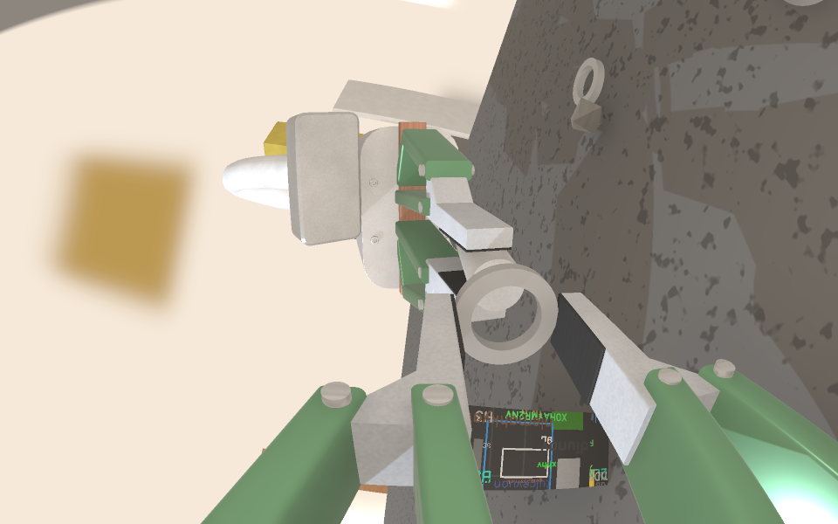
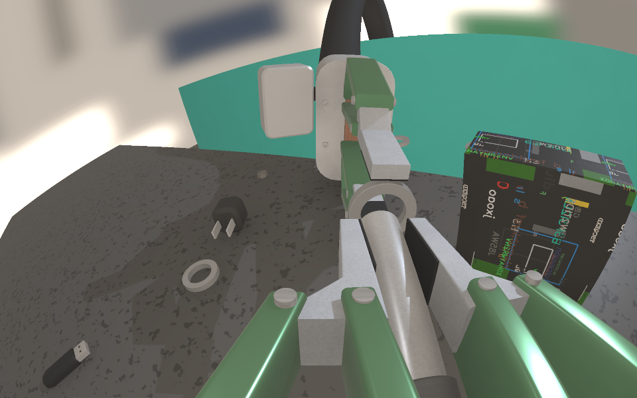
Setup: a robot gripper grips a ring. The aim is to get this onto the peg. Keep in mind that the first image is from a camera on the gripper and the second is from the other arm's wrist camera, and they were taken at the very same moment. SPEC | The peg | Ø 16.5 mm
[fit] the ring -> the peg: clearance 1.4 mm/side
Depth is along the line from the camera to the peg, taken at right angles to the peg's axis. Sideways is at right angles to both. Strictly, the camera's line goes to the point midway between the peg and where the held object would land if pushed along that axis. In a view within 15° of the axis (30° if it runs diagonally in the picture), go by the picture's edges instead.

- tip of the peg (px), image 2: (378, 228)
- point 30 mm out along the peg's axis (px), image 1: (522, 338)
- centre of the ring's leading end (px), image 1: (503, 312)

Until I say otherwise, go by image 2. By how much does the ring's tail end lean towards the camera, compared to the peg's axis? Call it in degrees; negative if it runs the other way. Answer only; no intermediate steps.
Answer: -1
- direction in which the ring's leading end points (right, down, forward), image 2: [0.00, 0.54, -0.84]
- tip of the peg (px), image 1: (497, 285)
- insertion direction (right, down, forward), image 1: [0.01, -0.32, 0.95]
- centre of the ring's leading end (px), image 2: (383, 214)
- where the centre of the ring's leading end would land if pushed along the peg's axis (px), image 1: (497, 298)
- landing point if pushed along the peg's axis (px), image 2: (388, 228)

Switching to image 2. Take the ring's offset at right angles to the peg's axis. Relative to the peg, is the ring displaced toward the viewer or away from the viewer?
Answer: Away from the viewer

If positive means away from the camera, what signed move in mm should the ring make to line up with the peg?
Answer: -2 mm
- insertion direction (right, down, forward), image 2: [0.00, 0.55, -0.83]
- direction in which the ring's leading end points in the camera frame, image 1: [0.00, -0.33, 0.95]
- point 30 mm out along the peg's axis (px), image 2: (366, 187)

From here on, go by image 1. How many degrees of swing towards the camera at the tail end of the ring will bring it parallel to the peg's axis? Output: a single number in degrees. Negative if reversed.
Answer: 1
